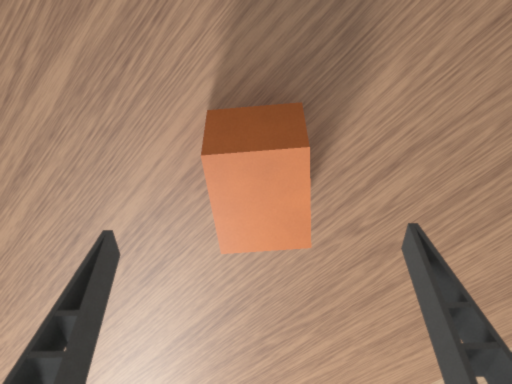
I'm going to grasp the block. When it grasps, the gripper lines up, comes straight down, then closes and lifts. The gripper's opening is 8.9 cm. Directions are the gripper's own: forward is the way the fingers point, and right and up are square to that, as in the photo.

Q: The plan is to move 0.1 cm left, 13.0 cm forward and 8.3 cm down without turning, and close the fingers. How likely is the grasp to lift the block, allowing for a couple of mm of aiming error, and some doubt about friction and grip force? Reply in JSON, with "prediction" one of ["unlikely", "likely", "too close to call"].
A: {"prediction": "likely"}
